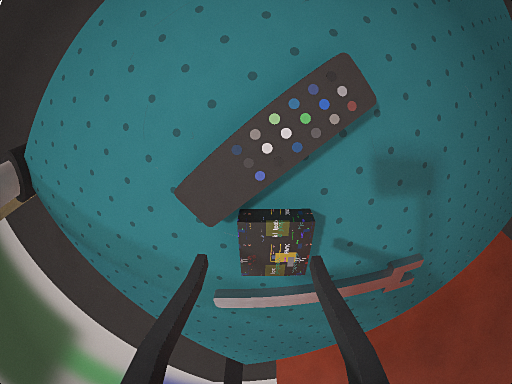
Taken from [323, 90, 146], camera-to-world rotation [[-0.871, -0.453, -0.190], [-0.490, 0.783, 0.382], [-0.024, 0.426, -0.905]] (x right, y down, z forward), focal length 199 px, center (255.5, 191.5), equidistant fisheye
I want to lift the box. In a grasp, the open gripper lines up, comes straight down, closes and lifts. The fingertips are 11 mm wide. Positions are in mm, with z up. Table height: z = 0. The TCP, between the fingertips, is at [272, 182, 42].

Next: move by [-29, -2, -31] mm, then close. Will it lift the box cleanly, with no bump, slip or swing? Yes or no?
No
